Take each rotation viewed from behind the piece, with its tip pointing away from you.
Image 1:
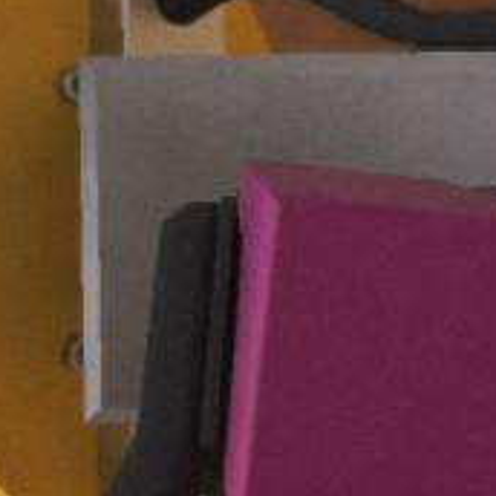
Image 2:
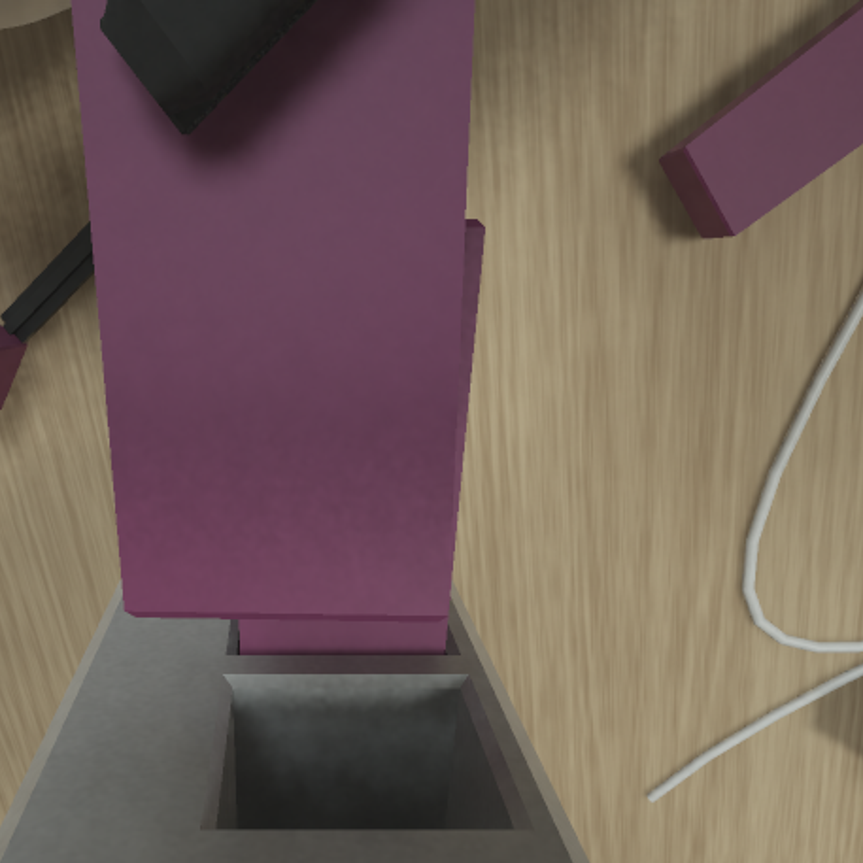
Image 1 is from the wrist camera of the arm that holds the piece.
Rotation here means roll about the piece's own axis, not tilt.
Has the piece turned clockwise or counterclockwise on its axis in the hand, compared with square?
Clockwise
